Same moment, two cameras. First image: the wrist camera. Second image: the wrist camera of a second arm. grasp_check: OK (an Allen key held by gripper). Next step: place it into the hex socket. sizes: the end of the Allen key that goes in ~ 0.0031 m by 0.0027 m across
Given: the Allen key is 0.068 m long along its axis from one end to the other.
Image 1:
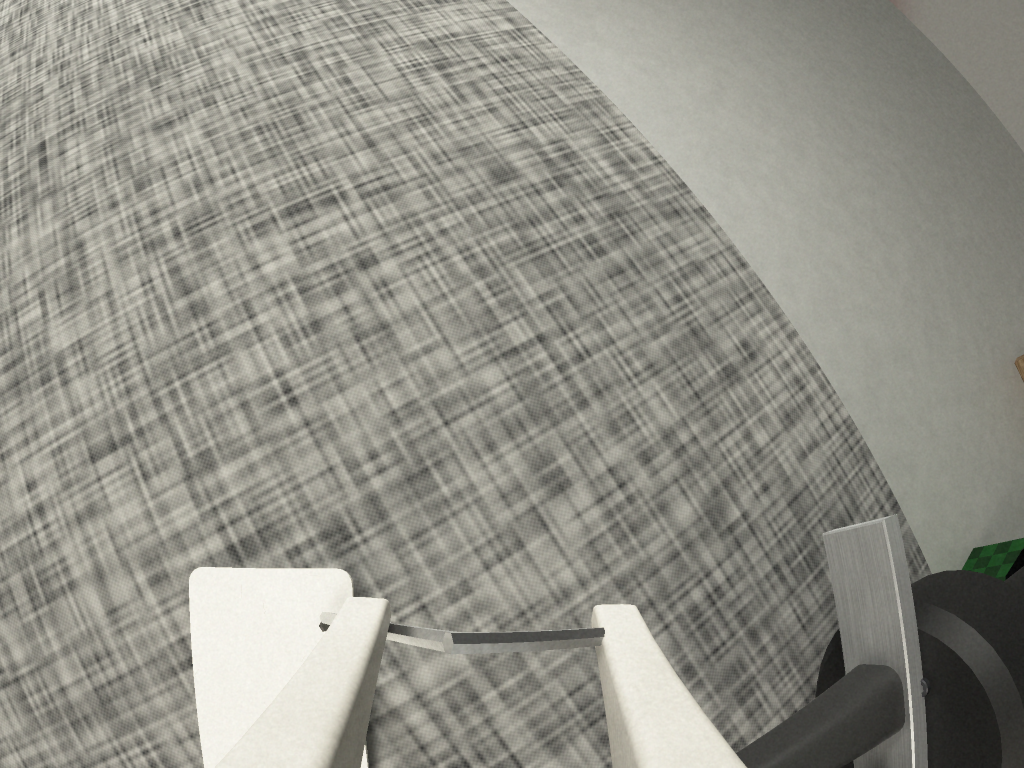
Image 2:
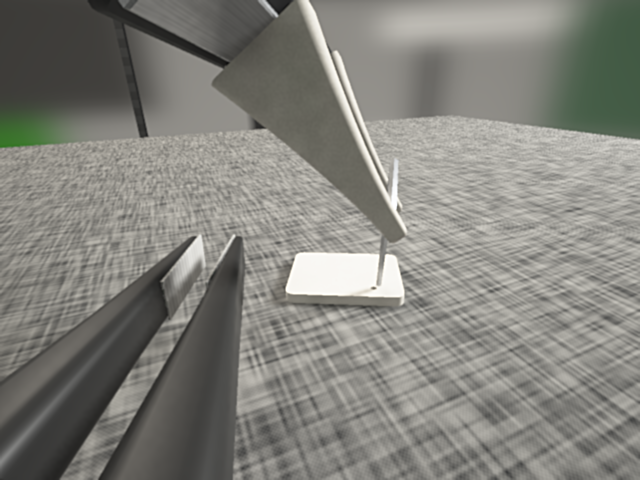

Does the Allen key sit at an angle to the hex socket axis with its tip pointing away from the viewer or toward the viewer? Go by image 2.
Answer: Away

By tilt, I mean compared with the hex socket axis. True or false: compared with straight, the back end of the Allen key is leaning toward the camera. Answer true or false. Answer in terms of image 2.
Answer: true

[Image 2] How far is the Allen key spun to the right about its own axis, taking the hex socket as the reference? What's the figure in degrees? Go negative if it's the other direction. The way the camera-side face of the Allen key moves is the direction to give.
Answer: -6.1

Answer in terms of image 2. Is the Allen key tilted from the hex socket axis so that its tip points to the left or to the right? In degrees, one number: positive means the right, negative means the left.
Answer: -2.0

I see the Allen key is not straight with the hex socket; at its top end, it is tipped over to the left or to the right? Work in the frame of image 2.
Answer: It is tipped to the right.
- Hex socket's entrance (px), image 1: [325, 626]
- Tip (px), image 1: [325, 617]
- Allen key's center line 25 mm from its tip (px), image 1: [357, 624]
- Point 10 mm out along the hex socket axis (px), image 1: [320, 629]
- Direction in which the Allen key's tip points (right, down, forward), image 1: [-0.53, 0.32, 0.79]
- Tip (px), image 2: [378, 284]
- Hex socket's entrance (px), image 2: [373, 288]
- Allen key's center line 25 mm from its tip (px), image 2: [383, 248]
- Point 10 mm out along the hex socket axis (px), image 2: [374, 269]
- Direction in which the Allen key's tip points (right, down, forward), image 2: [0.04, 0.69, 0.72]
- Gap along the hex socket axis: 0.002 m
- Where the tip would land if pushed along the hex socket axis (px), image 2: [378, 288]
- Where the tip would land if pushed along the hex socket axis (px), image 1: [326, 616]
